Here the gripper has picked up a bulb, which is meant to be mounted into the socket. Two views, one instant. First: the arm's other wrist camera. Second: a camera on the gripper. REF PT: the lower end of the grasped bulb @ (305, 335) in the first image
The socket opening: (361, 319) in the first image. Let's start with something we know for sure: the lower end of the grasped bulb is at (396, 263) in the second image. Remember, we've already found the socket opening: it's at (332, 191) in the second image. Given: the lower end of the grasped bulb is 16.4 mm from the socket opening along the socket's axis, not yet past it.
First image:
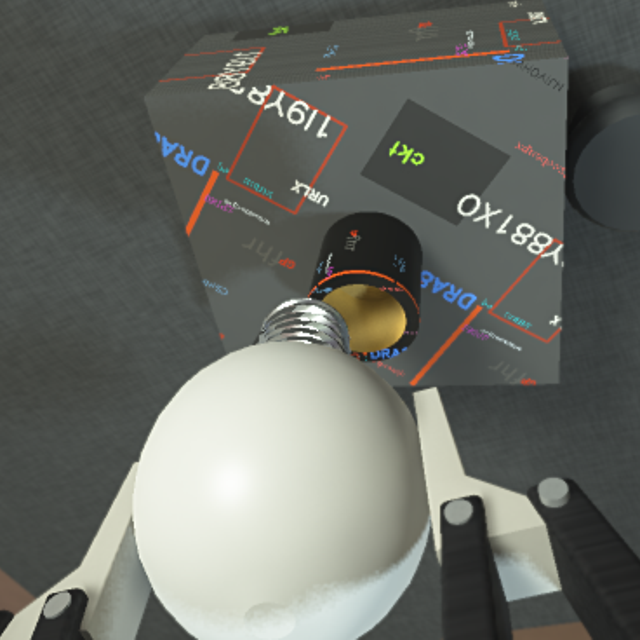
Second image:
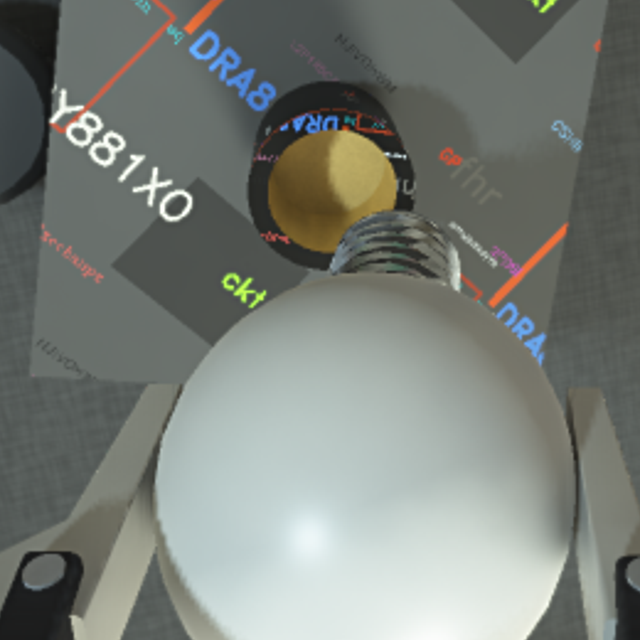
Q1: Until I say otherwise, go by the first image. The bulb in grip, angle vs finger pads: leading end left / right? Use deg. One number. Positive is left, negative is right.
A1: 0
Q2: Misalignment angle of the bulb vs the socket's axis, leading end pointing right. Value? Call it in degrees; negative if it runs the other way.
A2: -4
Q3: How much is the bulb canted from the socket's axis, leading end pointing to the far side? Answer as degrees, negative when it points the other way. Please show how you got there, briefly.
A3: Leading end at (305, 335)
50 mm back along its center line: (290, 455)
If it were straight, that would be at (267, 488)
The difference has a component of 31.4 px to the near side
At about 2.84 px/mm, that's 31.4 / 2.84 = 11.1 mm
Its rear end leans asin(11.1 / 50) = 13° that way, so its leading end points to the far side
Final answer: 13
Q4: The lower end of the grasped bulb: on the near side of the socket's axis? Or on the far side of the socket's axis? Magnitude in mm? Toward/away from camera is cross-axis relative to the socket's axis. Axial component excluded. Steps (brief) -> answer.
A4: The first image: leading end at (305, 335), socket at (361, 319)
The second image: leading end at (396, 263), socket at (332, 191)
Let g be the gap along the axis, d the offset away from the first image's camera, and s the offset to the right in the first image
s ≈ -15.4 mm
In the first image it looks 7.0 mm out along the axis: 0.66 g + 0.75 d + 0.04 s = 7.0
In the second image it looks 16.1 mm out along the axis: 0.29 g - 0.81 d - 0.51 s = 16.1
Solving: g = 16.4 mm, d = -4.3 mm
Final answer: near side, 4.3 mm
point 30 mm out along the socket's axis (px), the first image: (350, 392)
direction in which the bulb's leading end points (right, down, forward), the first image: [-0.01, -0.36, 0.93]
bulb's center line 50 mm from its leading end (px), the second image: (375, 432)
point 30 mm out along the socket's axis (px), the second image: (339, 239)
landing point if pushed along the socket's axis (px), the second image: (388, 235)
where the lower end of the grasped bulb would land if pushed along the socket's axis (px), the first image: (314, 299)
